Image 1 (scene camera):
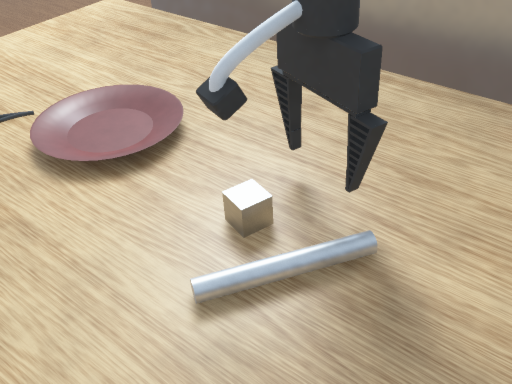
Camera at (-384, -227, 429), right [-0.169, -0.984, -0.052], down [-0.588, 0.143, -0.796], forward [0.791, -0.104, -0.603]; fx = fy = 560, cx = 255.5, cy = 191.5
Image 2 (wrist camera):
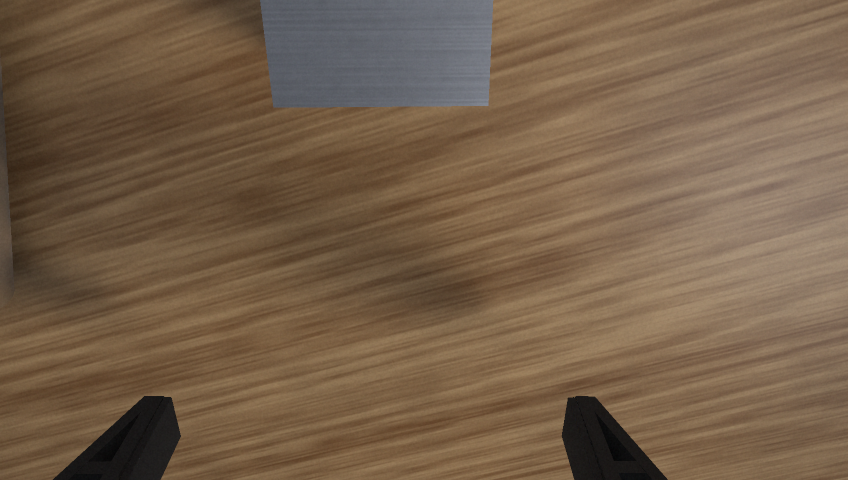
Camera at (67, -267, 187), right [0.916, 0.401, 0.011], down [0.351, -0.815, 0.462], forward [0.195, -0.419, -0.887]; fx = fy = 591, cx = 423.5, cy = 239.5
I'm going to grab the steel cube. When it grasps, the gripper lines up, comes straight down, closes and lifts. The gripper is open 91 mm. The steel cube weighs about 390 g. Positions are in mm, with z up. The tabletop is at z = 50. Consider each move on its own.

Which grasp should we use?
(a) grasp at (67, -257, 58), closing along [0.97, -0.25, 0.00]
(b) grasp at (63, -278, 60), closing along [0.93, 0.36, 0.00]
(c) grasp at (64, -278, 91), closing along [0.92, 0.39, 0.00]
(b)

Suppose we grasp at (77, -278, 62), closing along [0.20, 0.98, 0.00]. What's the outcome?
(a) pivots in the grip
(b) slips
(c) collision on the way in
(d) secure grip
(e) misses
b
